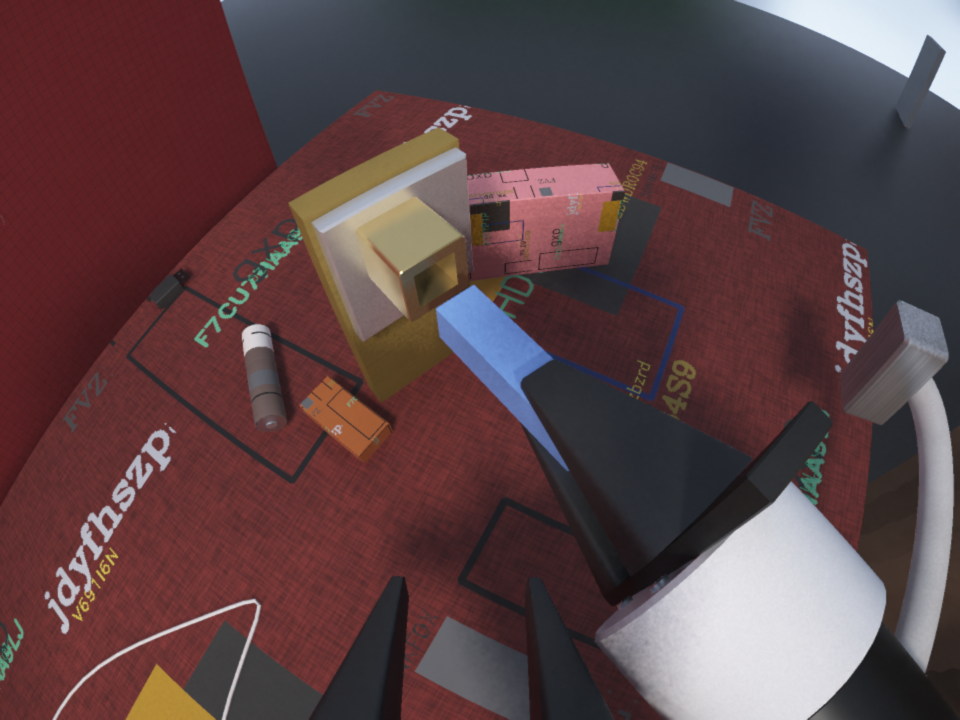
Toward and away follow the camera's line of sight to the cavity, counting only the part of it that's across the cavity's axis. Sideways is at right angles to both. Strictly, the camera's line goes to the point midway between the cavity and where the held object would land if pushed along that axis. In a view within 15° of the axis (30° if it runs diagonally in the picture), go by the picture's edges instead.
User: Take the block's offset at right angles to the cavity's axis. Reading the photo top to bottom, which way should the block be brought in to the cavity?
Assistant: Toward the top
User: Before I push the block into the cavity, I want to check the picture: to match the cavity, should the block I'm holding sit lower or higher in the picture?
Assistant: higher
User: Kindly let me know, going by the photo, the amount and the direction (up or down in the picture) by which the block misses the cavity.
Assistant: Down, 3 mm
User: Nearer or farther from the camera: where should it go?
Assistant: nearer
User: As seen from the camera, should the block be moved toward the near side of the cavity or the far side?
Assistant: near
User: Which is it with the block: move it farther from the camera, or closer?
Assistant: Move it closer to the camera, 2 mm.
